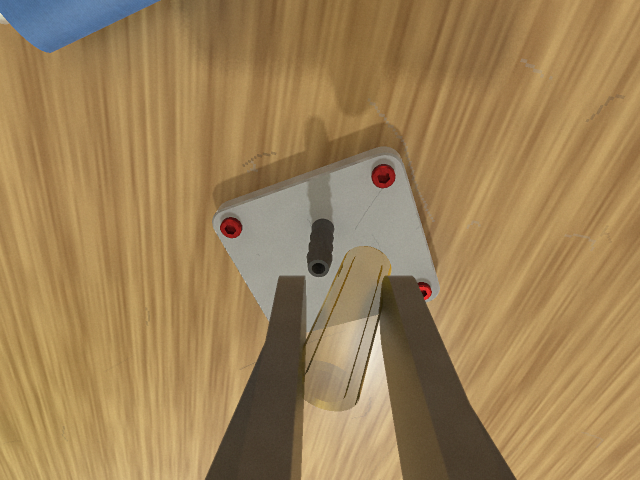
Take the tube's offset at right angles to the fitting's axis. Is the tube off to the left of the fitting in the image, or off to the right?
It's off to the right.
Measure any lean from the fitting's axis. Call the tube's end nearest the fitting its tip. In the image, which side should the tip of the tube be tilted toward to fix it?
Left
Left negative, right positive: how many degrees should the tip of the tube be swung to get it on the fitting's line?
-14°
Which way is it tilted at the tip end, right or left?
right
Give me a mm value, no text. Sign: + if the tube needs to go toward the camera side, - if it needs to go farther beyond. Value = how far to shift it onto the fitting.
-3.4
